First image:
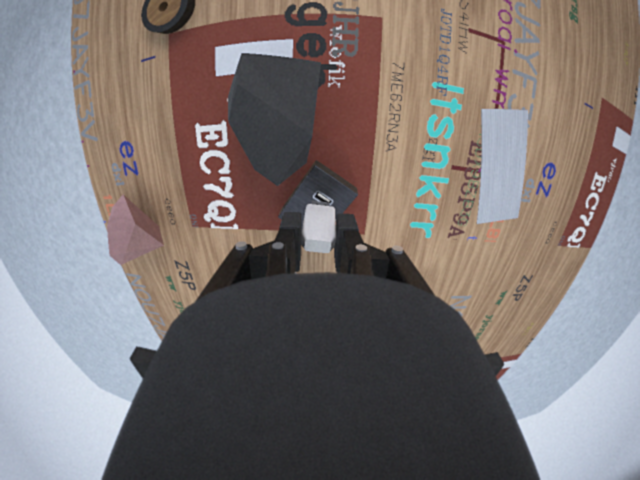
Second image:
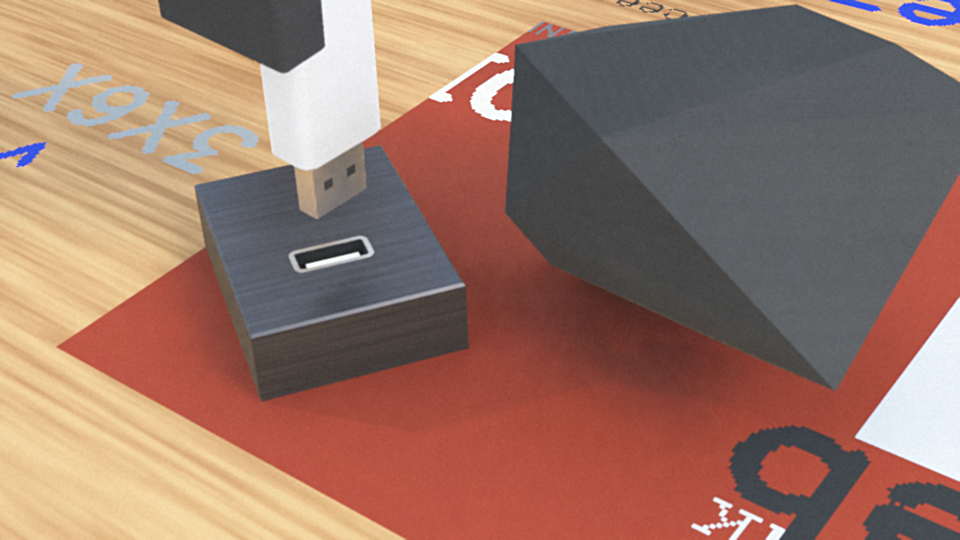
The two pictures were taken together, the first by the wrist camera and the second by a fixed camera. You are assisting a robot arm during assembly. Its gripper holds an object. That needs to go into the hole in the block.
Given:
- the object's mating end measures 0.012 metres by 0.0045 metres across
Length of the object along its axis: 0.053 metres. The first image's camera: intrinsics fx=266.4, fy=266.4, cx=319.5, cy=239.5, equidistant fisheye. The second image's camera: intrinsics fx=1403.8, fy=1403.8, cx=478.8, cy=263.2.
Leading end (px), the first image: (320, 204)
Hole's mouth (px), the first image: (323, 199)
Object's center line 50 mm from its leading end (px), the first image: (317, 243)
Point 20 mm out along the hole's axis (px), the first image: (321, 211)
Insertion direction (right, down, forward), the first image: [0.05, -0.54, 0.84]
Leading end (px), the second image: (333, 199)
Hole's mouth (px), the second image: (331, 254)
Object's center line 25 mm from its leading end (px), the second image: (319, 73)
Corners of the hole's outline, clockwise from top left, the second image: (293, 254), (361, 238), (369, 253), (300, 270)
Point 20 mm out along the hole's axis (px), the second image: (319, 157)
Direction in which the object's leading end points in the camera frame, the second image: [0.02, 0.79, 0.62]
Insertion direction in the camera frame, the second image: [0.03, 0.81, 0.59]
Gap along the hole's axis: 11.2 mm
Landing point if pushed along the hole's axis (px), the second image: (339, 252)
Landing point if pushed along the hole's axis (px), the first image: (321, 197)
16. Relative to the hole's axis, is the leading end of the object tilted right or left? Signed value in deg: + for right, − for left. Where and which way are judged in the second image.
0
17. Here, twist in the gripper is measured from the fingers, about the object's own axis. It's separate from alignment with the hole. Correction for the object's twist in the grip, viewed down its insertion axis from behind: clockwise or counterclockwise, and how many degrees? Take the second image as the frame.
Counterclockwise 5°
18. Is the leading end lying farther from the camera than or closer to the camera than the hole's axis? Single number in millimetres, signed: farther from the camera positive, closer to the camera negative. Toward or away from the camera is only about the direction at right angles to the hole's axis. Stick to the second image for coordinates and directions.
+0.3
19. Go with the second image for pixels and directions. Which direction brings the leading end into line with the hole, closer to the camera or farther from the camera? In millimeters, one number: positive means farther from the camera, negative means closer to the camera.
-0.3
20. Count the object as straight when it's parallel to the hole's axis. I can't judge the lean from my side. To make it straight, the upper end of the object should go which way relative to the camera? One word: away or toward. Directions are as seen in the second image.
away
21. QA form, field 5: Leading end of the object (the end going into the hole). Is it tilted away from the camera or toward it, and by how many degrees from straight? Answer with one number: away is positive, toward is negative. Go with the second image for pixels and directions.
2°
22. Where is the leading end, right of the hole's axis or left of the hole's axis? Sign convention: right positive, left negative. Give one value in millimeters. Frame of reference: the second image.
+1.5
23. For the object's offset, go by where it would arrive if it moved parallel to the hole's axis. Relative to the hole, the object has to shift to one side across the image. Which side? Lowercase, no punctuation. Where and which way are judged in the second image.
left
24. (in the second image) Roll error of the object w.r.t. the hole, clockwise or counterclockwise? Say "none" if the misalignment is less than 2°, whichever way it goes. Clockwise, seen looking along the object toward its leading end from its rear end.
Counterclockwise
